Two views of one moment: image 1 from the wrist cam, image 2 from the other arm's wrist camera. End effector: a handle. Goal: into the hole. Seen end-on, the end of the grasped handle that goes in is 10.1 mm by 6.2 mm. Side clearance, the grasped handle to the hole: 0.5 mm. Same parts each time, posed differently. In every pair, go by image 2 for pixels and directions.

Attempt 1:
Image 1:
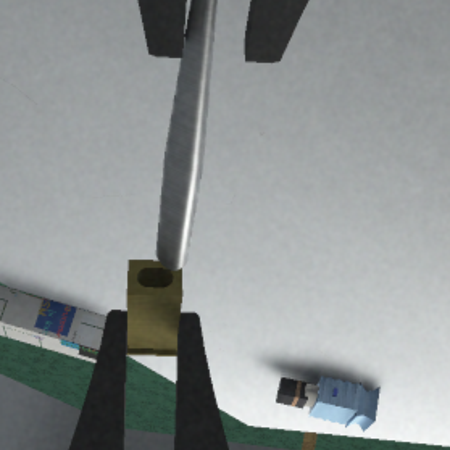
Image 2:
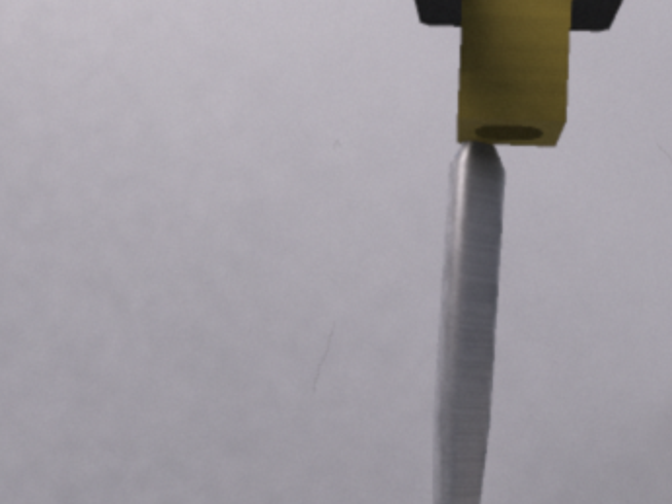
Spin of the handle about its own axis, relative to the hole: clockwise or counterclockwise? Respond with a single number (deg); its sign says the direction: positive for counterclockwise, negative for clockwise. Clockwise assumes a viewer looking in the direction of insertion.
-30
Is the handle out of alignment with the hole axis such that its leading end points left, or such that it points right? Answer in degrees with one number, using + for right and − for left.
1
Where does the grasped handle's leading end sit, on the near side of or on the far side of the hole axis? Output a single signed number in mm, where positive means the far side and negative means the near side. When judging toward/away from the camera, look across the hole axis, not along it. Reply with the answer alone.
4
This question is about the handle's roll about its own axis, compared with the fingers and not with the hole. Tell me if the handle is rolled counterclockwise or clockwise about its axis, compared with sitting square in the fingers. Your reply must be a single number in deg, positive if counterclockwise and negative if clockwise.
-28

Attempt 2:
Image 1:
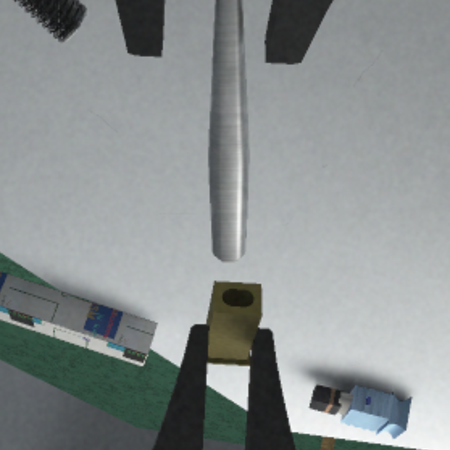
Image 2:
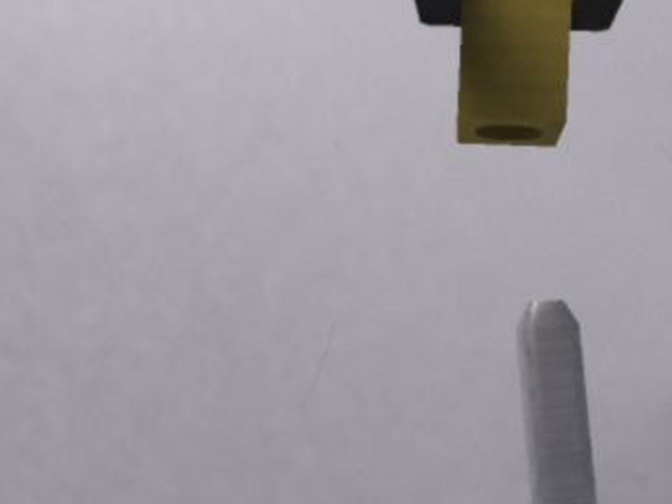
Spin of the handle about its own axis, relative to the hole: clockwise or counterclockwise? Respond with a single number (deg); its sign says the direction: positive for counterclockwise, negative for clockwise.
0
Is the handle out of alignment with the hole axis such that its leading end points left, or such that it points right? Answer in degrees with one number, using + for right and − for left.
-7
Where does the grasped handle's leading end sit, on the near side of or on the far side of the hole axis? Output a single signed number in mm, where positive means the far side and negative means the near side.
-2
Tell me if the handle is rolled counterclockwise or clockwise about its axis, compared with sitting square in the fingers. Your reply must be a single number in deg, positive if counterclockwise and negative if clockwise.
0

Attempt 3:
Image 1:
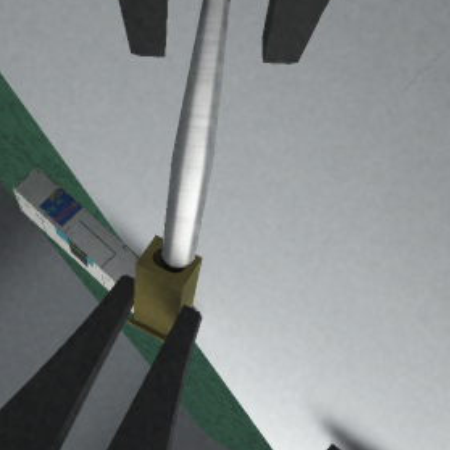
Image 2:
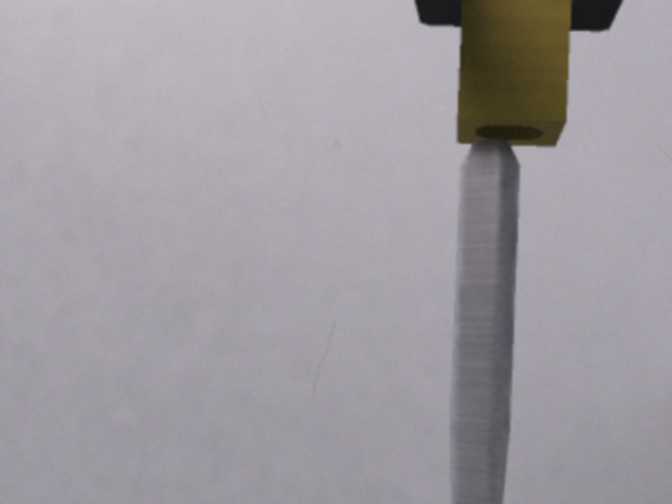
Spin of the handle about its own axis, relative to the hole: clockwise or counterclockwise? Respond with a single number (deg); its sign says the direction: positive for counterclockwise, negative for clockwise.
26
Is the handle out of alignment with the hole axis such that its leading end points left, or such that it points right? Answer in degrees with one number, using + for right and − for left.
0
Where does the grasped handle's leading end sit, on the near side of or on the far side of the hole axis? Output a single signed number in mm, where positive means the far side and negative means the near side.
-1
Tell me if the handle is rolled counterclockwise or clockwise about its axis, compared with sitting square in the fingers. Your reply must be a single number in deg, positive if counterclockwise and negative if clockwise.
0

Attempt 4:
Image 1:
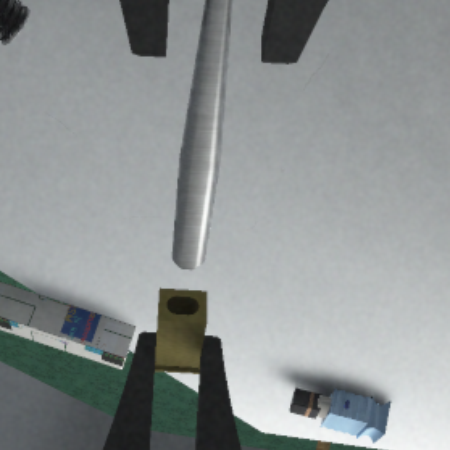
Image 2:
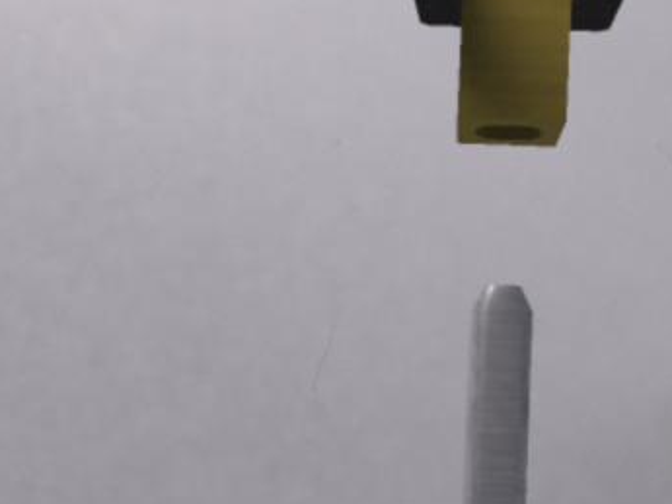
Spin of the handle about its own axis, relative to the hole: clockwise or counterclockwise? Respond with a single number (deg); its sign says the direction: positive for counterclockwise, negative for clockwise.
0
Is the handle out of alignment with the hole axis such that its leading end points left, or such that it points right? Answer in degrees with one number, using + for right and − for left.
0
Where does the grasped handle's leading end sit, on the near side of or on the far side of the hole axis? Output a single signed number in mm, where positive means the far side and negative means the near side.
0
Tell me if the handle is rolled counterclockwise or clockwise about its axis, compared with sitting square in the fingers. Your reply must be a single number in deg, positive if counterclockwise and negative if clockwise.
0

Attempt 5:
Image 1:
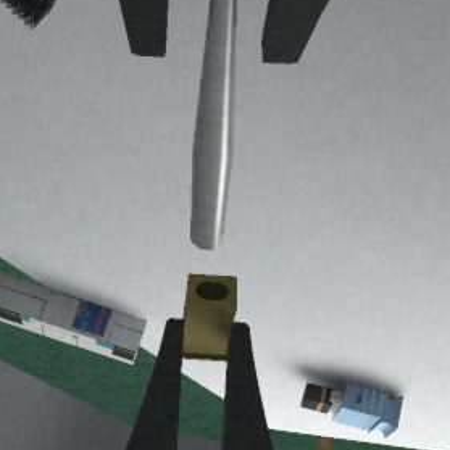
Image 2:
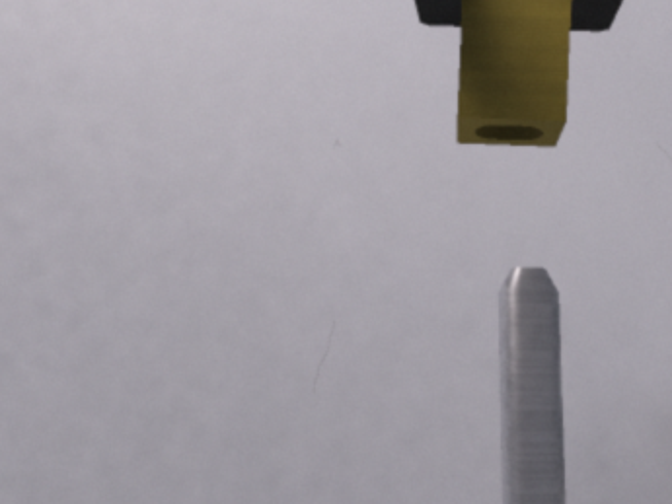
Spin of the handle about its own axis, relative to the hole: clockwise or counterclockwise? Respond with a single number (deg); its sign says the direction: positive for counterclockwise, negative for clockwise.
-8
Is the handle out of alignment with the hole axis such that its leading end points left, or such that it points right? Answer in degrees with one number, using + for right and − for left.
-4
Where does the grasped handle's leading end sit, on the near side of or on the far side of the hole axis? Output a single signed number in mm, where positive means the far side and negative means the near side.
4
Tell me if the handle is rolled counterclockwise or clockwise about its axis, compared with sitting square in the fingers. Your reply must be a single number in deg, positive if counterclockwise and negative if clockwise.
-8

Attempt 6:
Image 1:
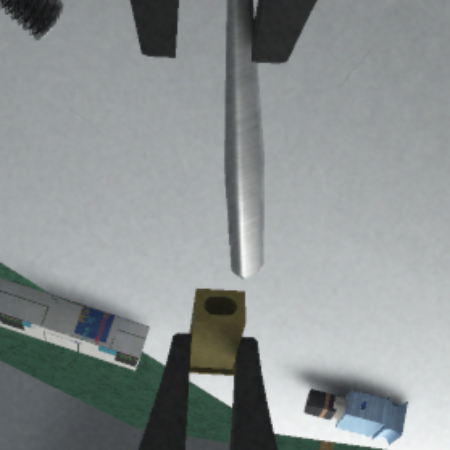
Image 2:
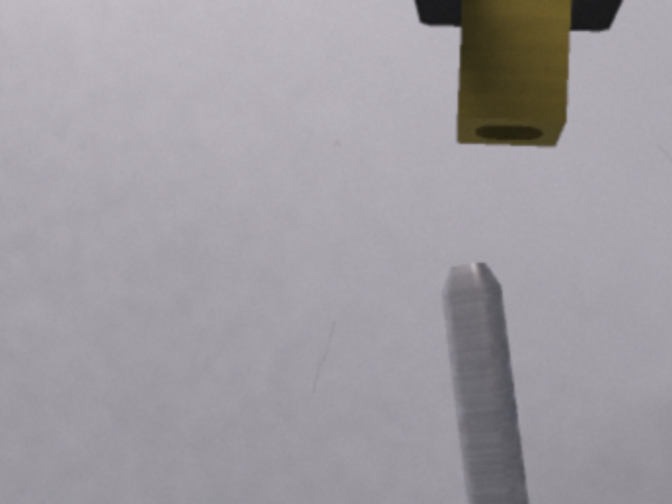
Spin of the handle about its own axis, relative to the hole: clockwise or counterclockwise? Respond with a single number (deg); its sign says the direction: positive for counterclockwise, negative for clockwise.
26
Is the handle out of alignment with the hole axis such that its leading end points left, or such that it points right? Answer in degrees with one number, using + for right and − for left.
-9
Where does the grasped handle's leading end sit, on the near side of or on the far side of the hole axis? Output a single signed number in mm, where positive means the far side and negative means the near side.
-1
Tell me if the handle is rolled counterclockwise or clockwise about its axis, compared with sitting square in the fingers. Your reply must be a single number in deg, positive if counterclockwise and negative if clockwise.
26
